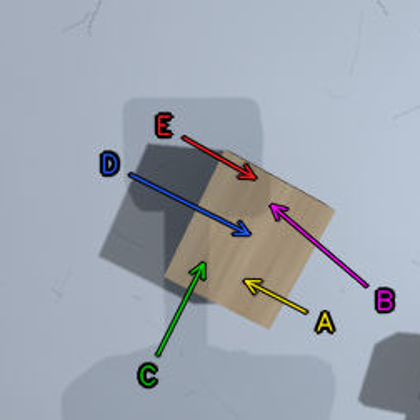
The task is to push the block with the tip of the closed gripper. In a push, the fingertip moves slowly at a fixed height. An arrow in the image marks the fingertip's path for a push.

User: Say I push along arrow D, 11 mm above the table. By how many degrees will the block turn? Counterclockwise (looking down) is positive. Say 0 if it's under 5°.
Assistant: 0

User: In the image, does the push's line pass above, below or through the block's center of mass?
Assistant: Through it

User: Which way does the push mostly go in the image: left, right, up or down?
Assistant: right
